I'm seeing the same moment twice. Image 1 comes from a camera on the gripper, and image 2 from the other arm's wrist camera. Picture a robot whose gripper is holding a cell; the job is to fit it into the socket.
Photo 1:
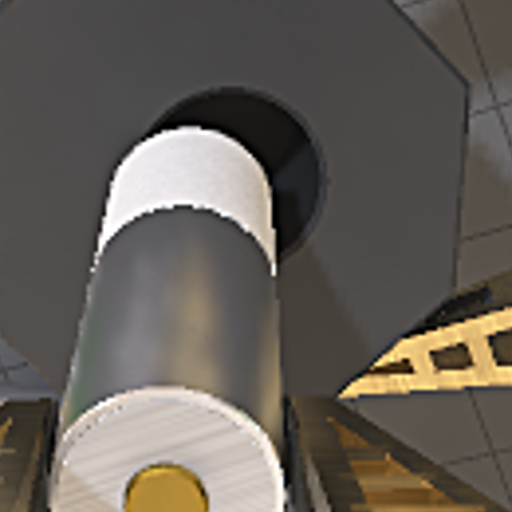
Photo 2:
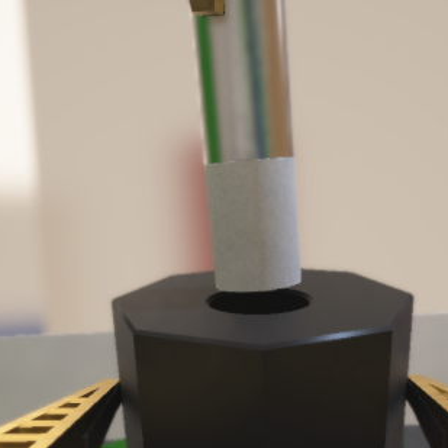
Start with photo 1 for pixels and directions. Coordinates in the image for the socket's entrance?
(230, 184)
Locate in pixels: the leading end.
(190, 204)
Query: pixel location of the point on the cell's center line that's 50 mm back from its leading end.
(173, 407)
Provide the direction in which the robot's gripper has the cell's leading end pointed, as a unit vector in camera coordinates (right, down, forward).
[0.05, -0.41, 0.91]
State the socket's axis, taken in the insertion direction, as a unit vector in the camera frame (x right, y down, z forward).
[0.00, -0.33, 0.94]
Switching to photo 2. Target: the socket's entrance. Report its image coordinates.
(259, 299)
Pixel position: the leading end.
(258, 285)
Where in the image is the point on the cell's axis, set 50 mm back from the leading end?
(238, 27)
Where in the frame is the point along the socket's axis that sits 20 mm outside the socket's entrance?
(257, 200)
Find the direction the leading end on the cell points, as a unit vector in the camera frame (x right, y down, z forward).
[0.08, 0.96, 0.27]
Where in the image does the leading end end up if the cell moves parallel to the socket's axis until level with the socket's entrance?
(258, 293)
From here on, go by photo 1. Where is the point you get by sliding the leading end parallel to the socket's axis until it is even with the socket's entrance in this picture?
(190, 200)
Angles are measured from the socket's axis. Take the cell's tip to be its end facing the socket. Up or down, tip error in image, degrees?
Up 5°
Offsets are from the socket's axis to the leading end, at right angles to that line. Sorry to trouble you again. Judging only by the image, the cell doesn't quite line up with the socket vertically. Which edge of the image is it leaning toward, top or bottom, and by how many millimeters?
Bottom, 1.9 mm
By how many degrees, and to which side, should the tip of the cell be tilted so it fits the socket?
3° to the left
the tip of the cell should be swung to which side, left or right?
left
